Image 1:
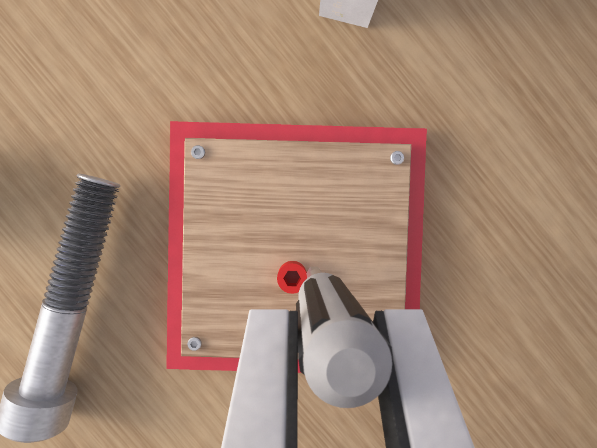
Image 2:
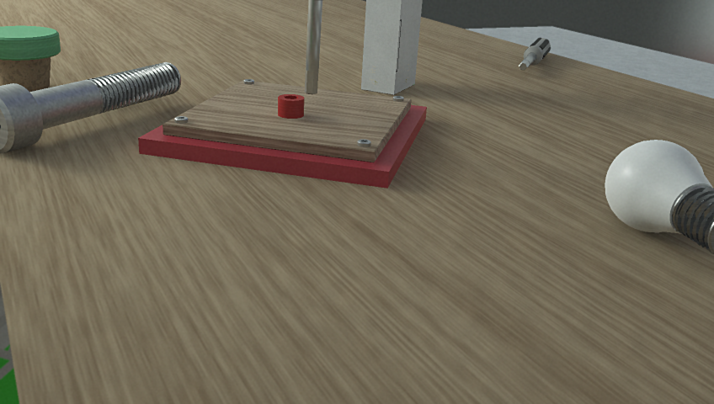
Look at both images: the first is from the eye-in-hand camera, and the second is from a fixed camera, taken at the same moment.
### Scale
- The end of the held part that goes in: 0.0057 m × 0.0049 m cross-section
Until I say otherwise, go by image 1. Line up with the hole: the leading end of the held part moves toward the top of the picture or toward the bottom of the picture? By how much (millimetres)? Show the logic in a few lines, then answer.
Tip at x=314, y=273, hole at x=292, y=278
Gap along the axis ≈ 2.1 mm
Pushed straight in, it lands at x=313, y=272
Its miss has a component of 6.3 px toward the top of the picture
Scale that way ≈ 2.7 px/mm
Offset = 6.3 / 2.7 = 2.3 mm
Final answer: Down, 2.3 mm

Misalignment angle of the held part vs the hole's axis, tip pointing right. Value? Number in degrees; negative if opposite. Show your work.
Tip at x=314, y=273
50 mm back along its center line: x=325, y=304
If it were straight, that would be at x=322, y=306
The difference has a component of 3.4 px right
At about 4.2 px/mm, that's 3.4 / 4.2 = 0.8 mm
Its rear end leans asin(0.8 / 50) = 1° that way, so its tip points left
Final answer: -1

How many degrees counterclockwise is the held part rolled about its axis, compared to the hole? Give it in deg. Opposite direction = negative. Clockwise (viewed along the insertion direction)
2

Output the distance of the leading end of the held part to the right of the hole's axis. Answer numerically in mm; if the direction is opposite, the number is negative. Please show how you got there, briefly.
Tip at x=314, y=273, hole at x=292, y=278
Gap along the axis ≈ 2.1 mm
Pushed straight in, it lands at x=313, y=272
Its miss has a component of 21.7 px right
Scale that way ≈ 2.72 px/mm
Offset = 21.7 / 2.72 = 8.0 mm
Final answer: 8.0

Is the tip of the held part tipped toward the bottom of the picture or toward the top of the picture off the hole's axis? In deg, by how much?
Down, 1°

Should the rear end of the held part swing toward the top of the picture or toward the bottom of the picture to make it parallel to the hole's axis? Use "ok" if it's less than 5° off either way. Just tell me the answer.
ok
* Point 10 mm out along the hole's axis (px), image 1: x=291, y=283
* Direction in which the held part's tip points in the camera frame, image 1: [-0.02, -0.03, 1.00]
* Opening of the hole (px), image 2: x=291, y=97
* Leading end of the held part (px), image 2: x=310, y=93
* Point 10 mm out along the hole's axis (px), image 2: x=291, y=74
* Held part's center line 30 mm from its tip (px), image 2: x=314, y=21
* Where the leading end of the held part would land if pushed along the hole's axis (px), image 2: x=310, y=98

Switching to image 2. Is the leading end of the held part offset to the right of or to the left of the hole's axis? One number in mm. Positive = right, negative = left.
8.3

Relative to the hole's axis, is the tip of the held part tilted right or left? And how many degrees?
Left, 1°
